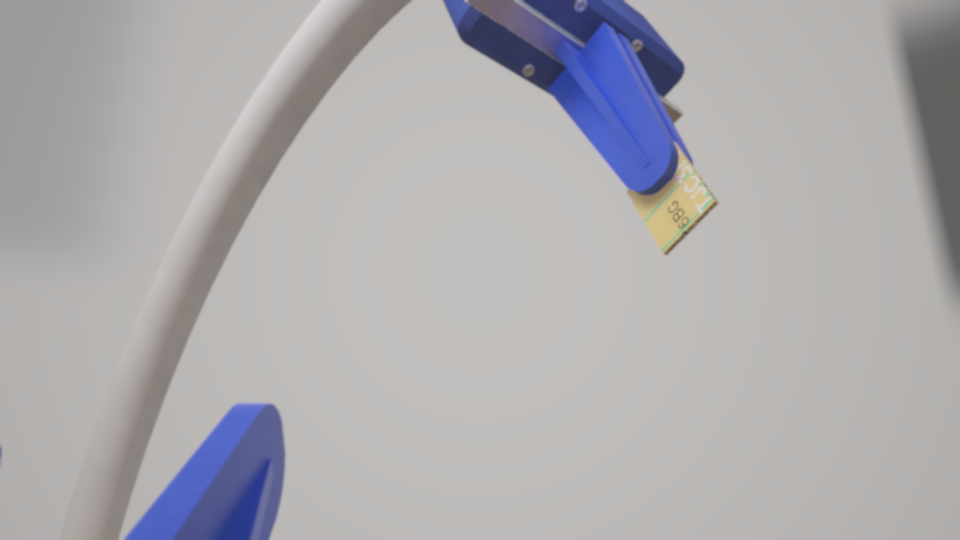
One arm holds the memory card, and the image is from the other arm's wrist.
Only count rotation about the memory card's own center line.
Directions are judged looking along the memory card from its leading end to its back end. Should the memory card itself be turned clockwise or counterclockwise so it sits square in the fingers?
Clockwise
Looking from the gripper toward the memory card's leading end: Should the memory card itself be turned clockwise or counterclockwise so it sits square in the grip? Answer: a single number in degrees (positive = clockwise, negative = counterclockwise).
-5
